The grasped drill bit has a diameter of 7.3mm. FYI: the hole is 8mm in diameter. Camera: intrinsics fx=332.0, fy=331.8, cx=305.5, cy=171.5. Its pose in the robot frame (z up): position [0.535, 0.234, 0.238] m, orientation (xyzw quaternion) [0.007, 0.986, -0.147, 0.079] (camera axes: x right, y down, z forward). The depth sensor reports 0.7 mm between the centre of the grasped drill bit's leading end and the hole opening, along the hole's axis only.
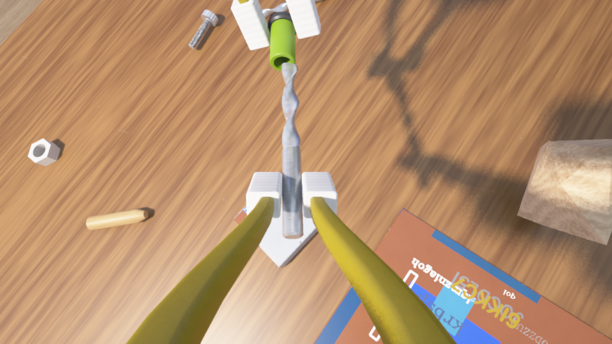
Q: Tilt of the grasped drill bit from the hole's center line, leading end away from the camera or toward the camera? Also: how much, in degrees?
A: 1.2° away
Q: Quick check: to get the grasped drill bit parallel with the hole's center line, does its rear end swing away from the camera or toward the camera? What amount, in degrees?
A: 1.2° away
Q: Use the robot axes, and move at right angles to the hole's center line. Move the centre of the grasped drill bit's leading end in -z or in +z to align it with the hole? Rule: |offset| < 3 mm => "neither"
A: neither
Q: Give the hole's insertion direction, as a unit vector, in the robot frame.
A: [0.04, -0.99, -0.12]
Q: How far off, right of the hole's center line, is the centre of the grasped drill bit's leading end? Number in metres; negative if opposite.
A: 0.003
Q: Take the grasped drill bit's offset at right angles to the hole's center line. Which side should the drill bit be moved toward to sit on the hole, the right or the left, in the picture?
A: left
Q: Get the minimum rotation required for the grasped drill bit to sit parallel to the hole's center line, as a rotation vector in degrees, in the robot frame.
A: [-1, 0, -1]
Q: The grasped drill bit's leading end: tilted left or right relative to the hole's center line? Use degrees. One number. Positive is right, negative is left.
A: -0.9
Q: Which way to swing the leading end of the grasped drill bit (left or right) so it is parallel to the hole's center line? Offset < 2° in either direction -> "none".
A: none
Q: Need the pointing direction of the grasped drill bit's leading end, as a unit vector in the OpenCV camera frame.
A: [-0.03, -0.90, 0.43]
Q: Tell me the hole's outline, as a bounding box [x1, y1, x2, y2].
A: [273, 56, 291, 69]
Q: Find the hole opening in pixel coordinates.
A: [282, 63]
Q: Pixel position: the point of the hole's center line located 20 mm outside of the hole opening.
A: [282, 100]
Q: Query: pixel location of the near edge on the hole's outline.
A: [282, 56]
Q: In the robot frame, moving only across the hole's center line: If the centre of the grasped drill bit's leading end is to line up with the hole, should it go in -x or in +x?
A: +x
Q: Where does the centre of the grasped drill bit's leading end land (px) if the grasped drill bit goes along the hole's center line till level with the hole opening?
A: [290, 64]
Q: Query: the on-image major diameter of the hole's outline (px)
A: 18
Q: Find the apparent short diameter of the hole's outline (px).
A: 13
